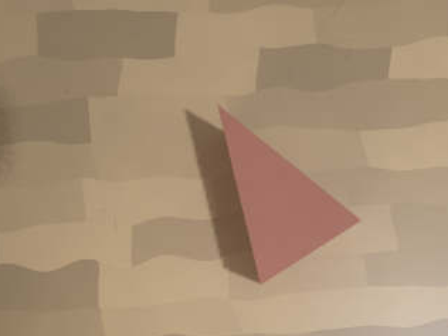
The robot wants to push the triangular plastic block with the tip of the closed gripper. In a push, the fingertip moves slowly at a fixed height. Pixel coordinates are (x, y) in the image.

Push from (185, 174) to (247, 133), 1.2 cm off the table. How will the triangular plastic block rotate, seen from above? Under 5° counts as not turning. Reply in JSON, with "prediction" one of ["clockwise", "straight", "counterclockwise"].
{"prediction": "clockwise"}
